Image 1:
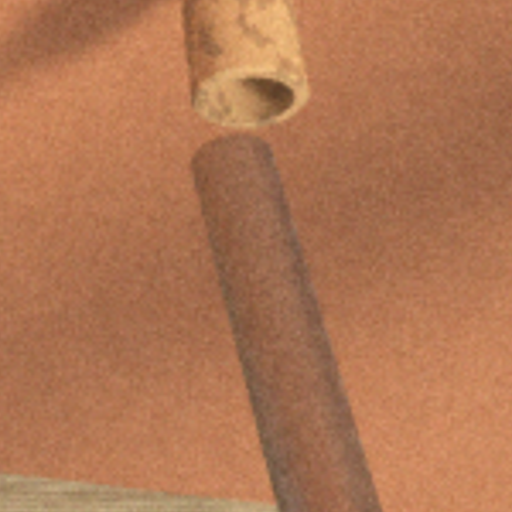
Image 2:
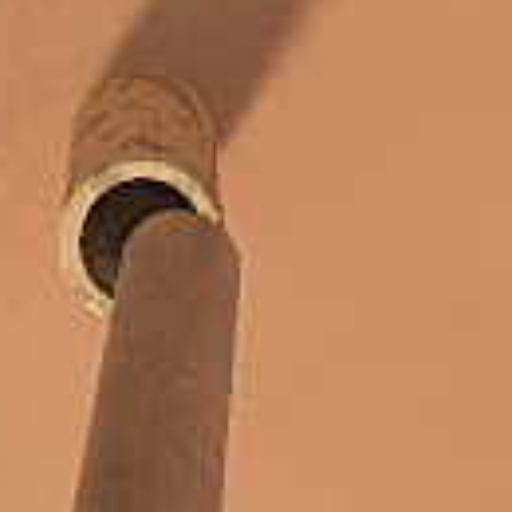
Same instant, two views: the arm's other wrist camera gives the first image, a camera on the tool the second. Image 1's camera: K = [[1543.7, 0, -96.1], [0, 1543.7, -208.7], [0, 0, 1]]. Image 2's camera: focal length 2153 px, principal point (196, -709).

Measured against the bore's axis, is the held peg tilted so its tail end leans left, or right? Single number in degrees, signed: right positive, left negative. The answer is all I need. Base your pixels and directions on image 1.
+7

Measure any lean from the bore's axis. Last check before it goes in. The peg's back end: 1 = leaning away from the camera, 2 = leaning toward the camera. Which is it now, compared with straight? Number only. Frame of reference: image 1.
2

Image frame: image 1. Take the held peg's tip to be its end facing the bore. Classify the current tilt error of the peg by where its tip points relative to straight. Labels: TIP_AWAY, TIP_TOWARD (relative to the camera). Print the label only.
TIP_AWAY

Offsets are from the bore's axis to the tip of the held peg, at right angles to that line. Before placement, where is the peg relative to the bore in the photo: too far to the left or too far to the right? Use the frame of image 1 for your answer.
It's too far to the left.

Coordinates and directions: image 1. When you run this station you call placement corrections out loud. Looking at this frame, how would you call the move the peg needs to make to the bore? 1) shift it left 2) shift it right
2

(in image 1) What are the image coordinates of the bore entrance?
(250, 100)

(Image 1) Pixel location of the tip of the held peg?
(231, 159)

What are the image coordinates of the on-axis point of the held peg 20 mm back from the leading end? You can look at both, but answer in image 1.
(276, 322)

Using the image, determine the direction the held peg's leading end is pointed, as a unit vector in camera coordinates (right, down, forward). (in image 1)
[-0.07, -0.64, 0.77]

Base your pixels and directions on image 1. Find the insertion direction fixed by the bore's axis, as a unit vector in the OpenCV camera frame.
[0.03, -0.74, 0.67]

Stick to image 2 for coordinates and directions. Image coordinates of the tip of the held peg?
(180, 268)

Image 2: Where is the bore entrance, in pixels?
(142, 242)

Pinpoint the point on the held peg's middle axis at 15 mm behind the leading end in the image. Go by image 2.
(165, 378)

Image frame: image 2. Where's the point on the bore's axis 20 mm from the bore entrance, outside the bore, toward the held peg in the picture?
(142, 340)

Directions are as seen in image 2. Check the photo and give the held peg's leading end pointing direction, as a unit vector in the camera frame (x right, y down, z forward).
[0.06, -0.05, 1.00]

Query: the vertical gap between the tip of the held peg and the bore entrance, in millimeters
7.4

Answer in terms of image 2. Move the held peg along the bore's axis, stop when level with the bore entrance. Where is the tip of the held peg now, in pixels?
(178, 235)

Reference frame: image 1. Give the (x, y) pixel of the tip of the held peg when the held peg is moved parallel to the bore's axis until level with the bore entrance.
(223, 101)
